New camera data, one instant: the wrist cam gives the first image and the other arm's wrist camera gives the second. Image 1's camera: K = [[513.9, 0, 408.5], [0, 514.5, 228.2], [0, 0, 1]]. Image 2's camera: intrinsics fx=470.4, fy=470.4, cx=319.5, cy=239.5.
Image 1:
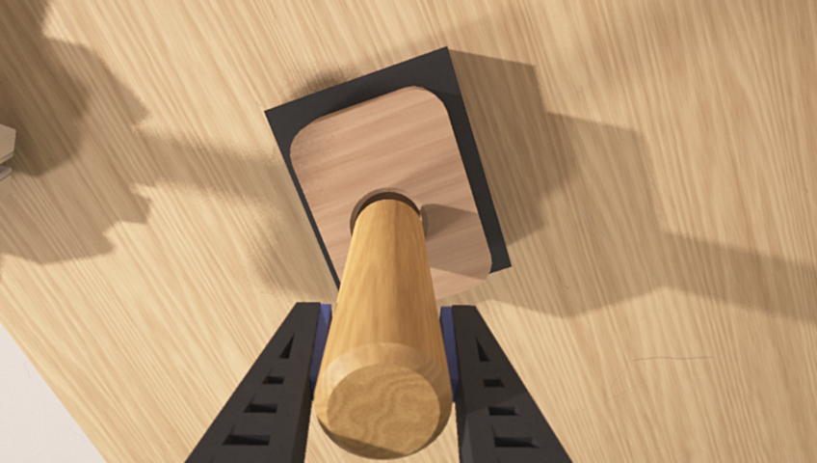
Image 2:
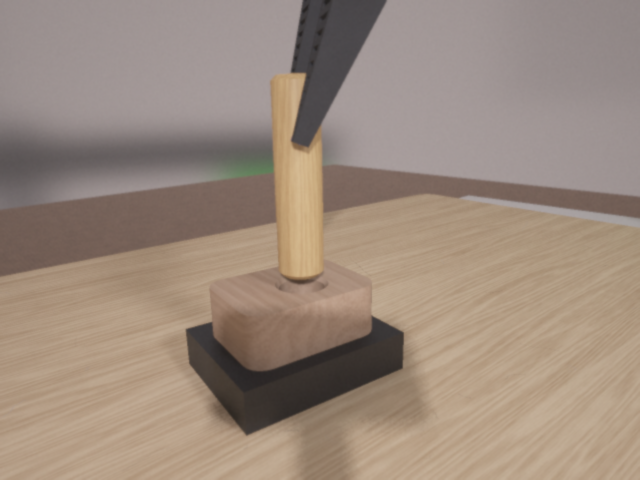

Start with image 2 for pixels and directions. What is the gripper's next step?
It's lined up and straight, so push it straight in.
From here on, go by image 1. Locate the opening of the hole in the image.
(389, 225)
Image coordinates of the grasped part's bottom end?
(388, 230)
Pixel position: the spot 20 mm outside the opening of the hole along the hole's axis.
(388, 248)
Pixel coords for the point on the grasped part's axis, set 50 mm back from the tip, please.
(386, 310)
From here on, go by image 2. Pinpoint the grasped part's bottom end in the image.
(301, 273)
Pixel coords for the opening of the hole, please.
(301, 283)
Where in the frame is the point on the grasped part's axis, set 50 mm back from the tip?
(297, 156)
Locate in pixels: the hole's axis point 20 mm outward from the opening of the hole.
(300, 239)
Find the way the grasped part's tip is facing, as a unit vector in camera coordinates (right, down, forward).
[0.02, 0.96, 0.28]
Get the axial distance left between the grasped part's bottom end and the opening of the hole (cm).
0.47 cm
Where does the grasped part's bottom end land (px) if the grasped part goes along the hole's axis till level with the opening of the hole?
(301, 283)
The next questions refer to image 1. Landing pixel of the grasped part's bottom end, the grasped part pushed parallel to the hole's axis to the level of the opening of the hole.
(388, 225)
